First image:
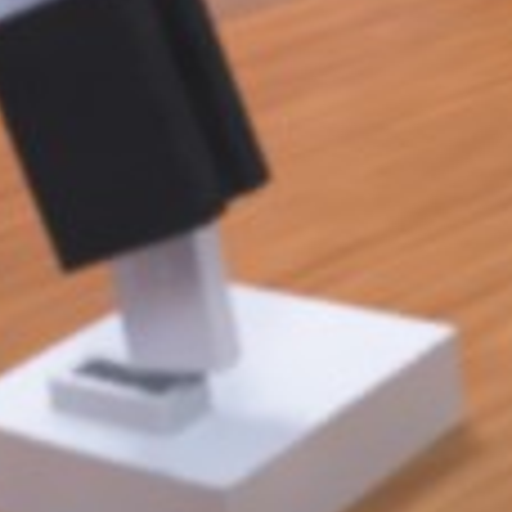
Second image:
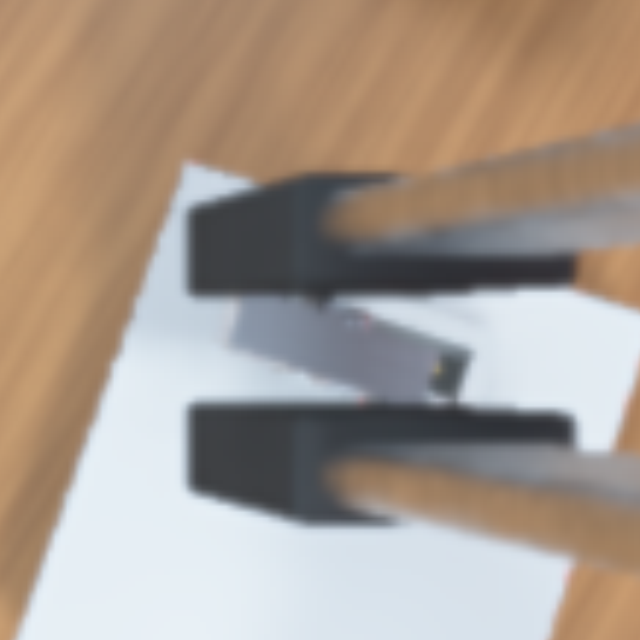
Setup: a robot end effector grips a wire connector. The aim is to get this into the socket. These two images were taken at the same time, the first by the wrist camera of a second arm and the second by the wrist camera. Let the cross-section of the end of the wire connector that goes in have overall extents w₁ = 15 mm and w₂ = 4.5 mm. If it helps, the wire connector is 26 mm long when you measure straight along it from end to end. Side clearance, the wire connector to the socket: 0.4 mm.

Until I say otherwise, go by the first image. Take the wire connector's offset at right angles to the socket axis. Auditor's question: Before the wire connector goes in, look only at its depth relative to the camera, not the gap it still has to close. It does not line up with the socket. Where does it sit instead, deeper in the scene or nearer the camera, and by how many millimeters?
Nearer the camera, 3.2 mm

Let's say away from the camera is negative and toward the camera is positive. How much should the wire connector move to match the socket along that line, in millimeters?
-3.2 mm

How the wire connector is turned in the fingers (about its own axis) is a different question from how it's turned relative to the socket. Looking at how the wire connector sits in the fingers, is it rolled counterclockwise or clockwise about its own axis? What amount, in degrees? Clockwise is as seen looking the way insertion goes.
Clockwise, 19°

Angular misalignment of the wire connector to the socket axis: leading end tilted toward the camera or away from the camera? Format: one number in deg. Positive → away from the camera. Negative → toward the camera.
-9

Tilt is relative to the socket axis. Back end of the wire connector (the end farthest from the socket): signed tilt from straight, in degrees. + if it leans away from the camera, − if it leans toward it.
9°

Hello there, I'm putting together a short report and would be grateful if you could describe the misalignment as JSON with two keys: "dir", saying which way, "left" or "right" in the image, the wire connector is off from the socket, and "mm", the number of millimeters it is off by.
{"dir": "right", "mm": 7.8}
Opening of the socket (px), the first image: (126, 375)
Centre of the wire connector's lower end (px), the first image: (187, 367)
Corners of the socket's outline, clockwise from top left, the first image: (66, 372), (93, 357), (187, 379), (160, 395)
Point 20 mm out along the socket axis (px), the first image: (106, 226)
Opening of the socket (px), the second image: (385, 348)
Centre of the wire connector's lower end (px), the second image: (295, 349)
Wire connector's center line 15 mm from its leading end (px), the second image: (316, 349)
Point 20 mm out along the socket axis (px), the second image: (391, 320)
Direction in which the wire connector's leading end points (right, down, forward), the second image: [-0.04, 0.00, 1.00]
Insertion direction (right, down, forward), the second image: [0.10, 0.12, 0.99]
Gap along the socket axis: 1.5 mm
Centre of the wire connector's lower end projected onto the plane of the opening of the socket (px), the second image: (295, 350)
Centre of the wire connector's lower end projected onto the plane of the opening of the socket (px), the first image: (188, 378)

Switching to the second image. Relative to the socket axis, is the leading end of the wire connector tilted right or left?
Left
